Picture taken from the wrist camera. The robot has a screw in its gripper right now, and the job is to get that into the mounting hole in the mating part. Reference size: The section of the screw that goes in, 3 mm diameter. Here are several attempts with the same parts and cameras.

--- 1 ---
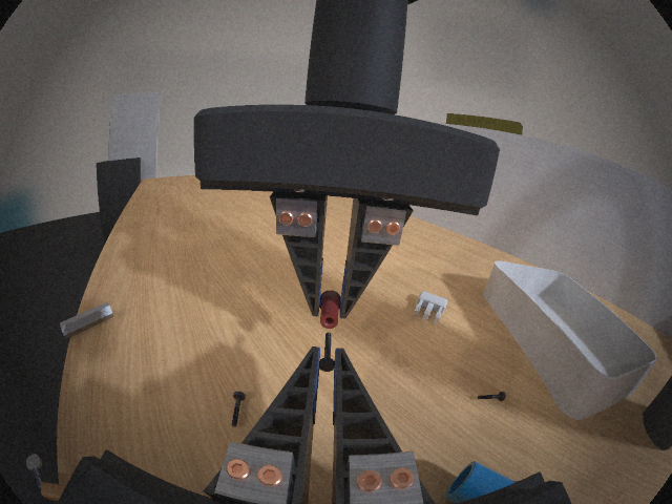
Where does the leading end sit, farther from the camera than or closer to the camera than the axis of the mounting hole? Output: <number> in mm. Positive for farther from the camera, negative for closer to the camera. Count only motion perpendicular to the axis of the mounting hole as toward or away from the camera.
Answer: +1
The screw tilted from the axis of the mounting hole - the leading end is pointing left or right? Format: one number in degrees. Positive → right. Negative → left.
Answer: 0
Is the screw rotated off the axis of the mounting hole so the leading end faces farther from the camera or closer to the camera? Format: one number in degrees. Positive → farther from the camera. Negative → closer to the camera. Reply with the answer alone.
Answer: 0
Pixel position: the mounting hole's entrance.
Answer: (329, 321)

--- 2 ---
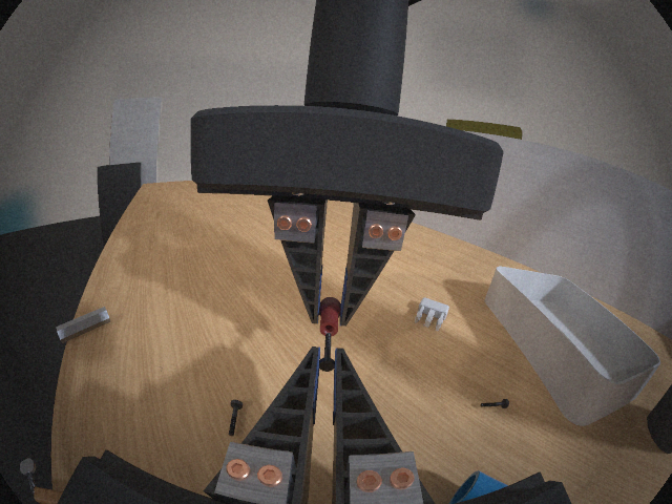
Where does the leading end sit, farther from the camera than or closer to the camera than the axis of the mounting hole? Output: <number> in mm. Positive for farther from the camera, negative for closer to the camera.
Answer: 0
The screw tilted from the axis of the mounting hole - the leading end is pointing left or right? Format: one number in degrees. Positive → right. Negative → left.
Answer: 0
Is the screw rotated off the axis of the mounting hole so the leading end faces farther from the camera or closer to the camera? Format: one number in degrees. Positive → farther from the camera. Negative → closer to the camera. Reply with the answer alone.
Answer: 0
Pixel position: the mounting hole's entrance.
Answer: (328, 329)

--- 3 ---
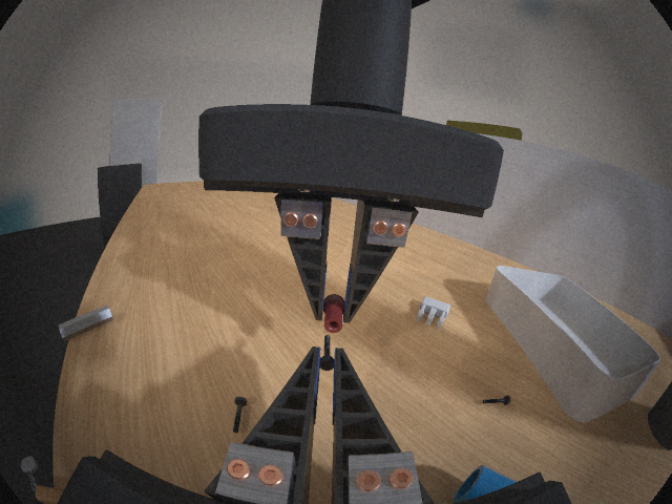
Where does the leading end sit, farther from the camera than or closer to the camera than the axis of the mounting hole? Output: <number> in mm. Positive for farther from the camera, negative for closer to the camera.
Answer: +3
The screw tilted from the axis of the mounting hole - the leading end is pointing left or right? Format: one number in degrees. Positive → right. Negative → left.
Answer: -2
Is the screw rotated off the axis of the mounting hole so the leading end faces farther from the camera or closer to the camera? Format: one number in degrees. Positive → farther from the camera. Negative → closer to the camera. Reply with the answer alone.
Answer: +6
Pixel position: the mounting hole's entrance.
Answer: (333, 325)

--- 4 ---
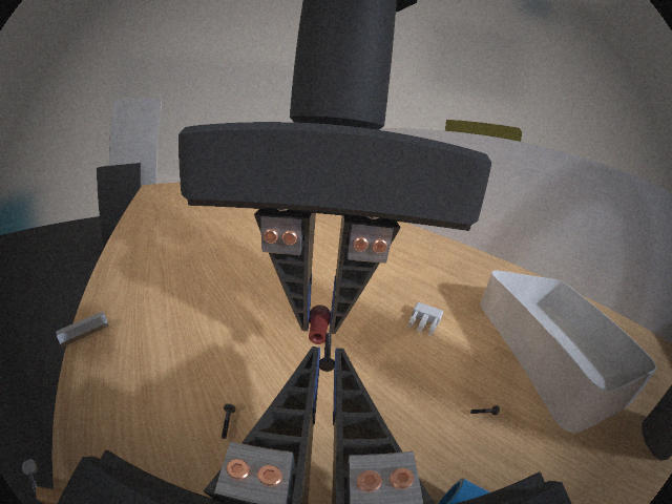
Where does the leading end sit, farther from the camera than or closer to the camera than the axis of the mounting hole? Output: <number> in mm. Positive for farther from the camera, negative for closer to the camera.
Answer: -6
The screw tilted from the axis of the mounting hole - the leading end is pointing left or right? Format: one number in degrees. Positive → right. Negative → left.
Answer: 0
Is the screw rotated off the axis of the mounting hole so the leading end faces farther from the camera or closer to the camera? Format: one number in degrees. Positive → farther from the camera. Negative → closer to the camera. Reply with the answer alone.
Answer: 0
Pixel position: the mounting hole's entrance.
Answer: (317, 337)

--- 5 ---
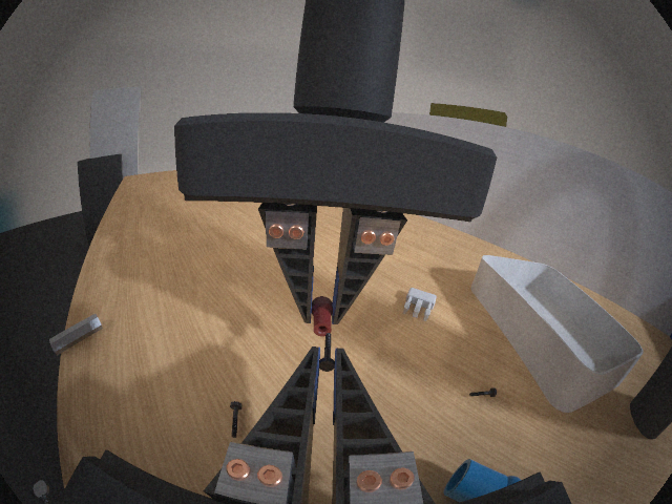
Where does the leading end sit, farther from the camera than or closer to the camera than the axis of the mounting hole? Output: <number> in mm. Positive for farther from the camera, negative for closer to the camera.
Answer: -2
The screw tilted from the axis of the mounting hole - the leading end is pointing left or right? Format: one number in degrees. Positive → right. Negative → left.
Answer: +4
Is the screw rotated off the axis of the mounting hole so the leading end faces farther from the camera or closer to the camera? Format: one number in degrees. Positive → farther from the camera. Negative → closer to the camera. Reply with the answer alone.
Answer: +4
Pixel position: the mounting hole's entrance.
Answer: (322, 329)

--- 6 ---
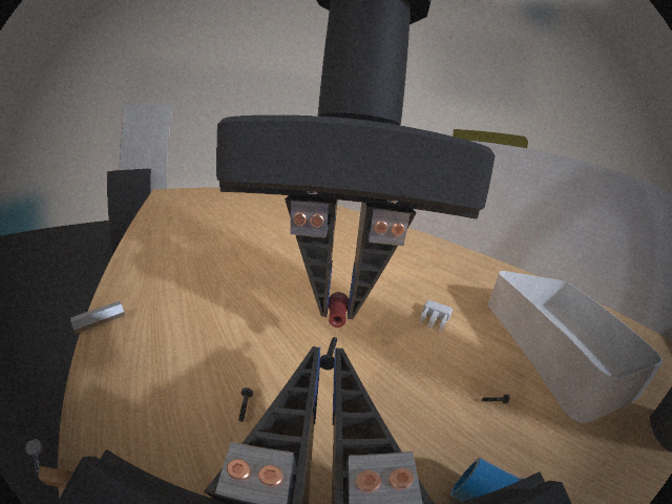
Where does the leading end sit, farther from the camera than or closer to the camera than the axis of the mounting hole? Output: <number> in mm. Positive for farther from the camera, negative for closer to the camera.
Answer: +2
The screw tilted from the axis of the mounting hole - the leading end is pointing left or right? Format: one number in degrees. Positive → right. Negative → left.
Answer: +7
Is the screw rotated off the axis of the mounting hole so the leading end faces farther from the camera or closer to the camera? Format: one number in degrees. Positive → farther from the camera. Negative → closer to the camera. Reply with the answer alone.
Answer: +8
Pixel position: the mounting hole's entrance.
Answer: (337, 320)

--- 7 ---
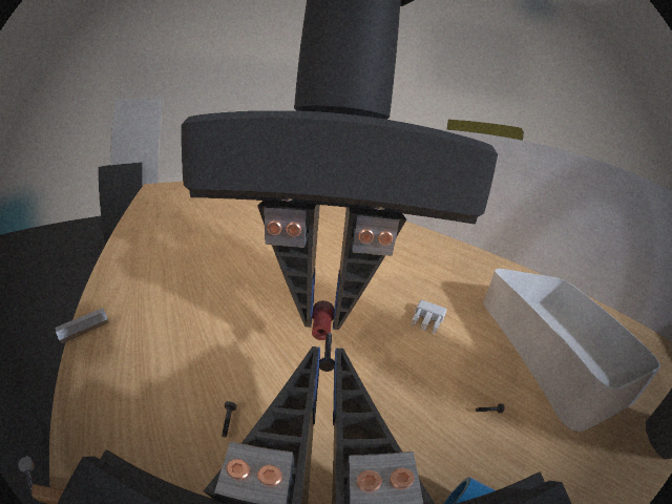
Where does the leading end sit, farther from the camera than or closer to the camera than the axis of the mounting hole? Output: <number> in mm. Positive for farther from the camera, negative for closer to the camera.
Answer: -2
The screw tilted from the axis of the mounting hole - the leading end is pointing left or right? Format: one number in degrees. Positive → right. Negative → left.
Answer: 0
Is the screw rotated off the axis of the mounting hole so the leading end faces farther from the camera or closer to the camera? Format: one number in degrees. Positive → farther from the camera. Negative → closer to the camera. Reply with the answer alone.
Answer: 0
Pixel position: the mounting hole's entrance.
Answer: (321, 333)

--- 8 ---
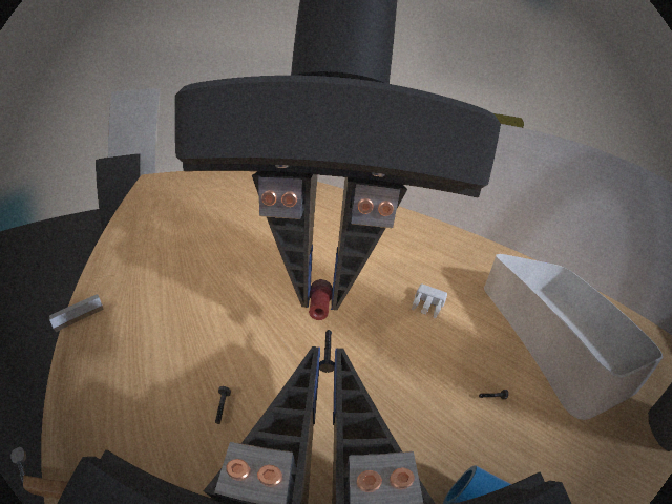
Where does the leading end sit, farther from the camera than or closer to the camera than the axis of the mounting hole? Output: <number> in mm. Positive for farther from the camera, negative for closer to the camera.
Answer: +8
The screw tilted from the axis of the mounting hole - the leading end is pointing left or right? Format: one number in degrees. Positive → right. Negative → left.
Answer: 0
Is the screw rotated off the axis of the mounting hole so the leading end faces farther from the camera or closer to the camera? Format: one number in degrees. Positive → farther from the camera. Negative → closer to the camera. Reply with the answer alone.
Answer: -7
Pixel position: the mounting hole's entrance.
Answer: (318, 312)
